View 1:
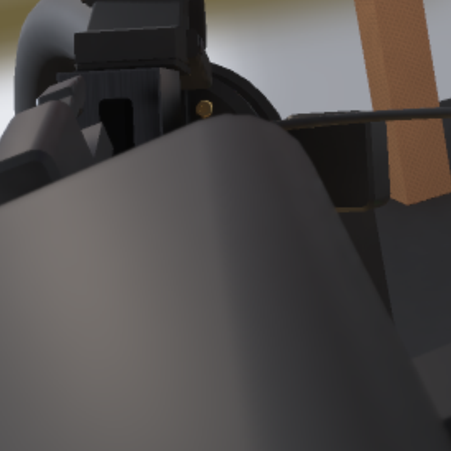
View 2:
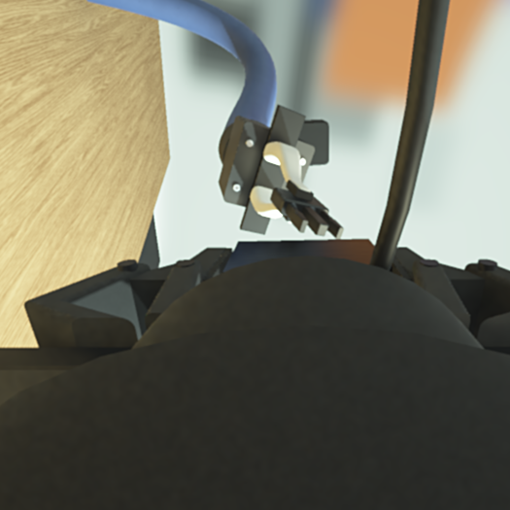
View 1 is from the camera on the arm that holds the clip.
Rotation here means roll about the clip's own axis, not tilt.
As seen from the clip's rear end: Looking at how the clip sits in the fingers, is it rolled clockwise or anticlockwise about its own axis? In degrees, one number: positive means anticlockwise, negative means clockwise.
-3

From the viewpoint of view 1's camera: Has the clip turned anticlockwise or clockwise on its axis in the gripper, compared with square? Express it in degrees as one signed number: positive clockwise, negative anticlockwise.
+3

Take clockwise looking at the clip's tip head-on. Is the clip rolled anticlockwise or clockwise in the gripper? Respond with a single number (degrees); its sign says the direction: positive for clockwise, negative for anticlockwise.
-3
